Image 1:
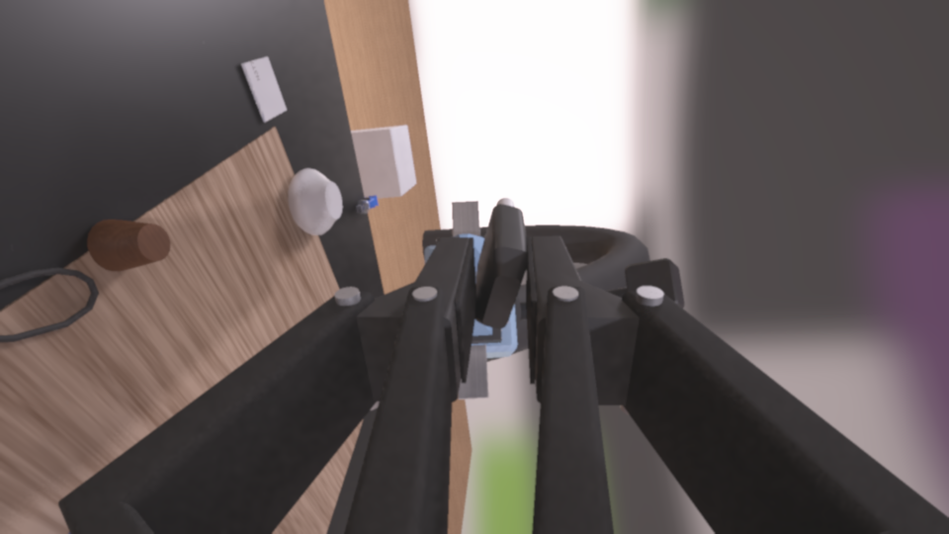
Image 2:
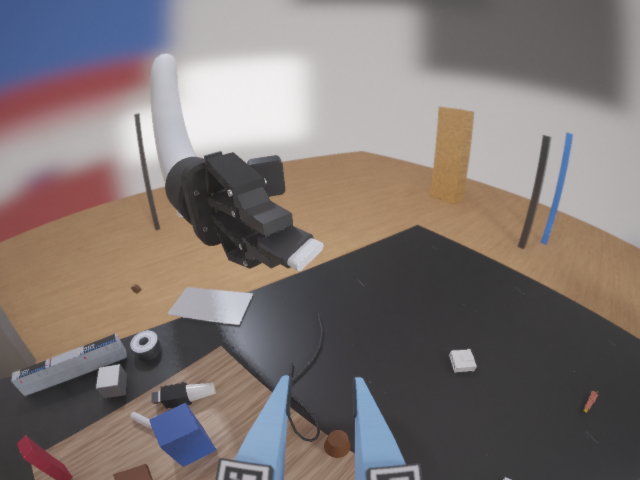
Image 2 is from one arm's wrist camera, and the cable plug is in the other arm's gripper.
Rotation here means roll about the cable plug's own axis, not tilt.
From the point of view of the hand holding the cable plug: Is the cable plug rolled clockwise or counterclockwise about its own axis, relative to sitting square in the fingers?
Clockwise
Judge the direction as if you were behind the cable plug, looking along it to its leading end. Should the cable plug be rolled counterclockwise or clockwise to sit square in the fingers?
Counterclockwise
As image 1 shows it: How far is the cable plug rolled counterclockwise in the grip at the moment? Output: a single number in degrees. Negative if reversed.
-16
